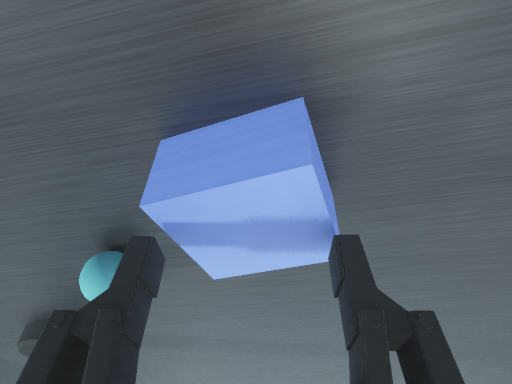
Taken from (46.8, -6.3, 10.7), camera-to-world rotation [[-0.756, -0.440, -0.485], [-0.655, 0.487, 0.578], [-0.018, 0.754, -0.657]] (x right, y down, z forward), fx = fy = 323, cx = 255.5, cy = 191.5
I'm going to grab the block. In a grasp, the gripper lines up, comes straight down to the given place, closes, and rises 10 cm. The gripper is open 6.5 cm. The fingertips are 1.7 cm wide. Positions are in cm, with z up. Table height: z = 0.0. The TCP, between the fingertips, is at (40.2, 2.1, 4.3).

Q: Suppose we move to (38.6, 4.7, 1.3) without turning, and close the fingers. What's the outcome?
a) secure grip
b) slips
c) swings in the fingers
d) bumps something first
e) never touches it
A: d
